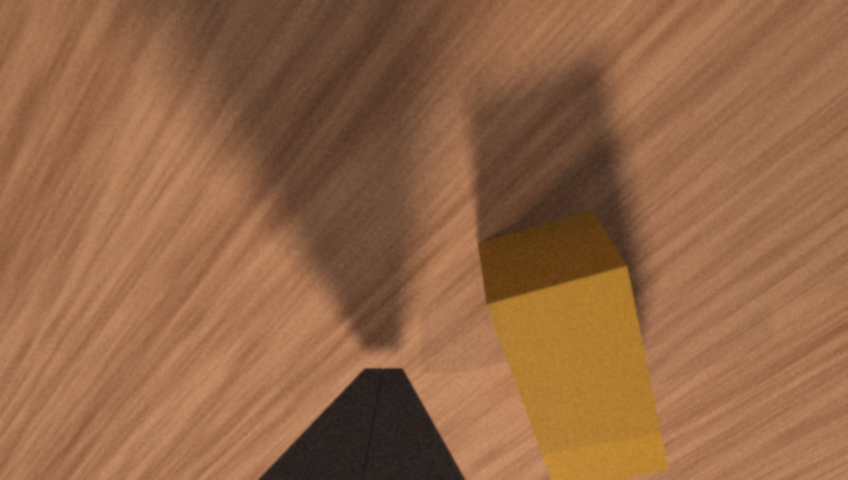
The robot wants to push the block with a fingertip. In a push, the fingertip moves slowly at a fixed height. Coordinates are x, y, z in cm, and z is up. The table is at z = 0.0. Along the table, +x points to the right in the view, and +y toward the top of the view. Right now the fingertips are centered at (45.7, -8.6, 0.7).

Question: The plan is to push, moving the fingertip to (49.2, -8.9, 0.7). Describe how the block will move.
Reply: It slides, and turns counterclockwise by about 35° (seen from above).

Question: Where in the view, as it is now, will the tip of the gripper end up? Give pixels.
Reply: (570, 407)
